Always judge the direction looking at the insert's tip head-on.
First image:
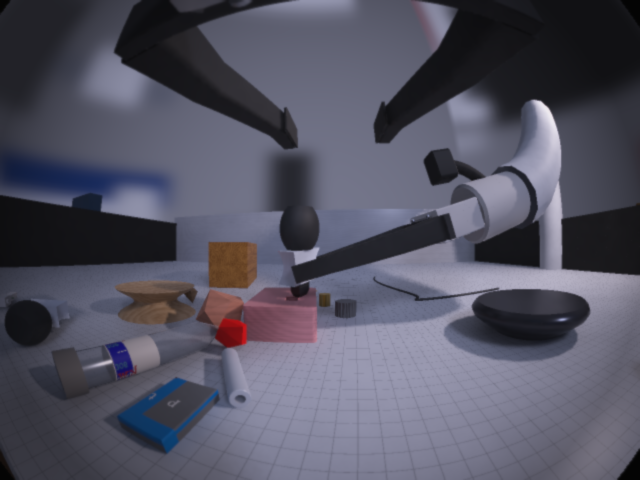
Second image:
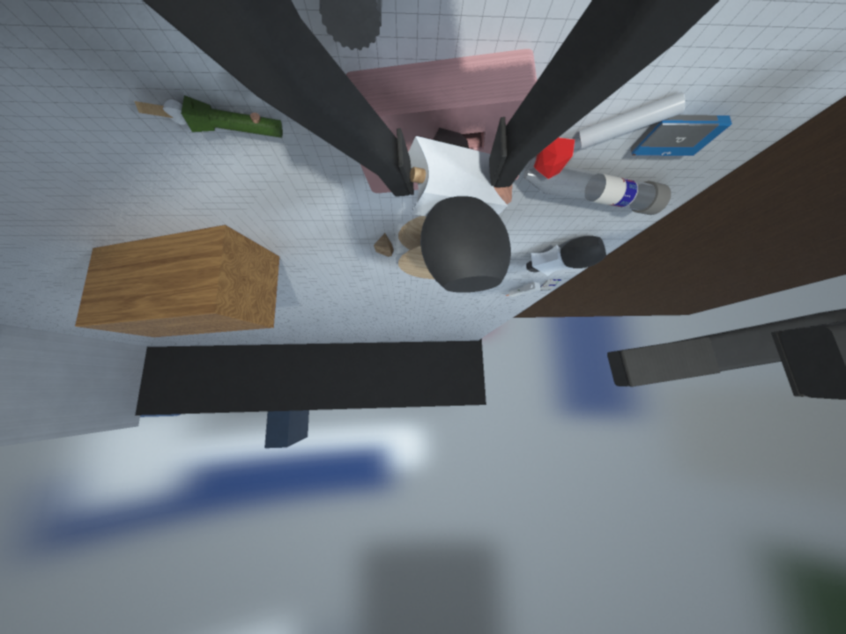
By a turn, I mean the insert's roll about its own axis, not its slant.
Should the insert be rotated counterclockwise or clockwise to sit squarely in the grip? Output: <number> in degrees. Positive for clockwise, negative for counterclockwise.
29
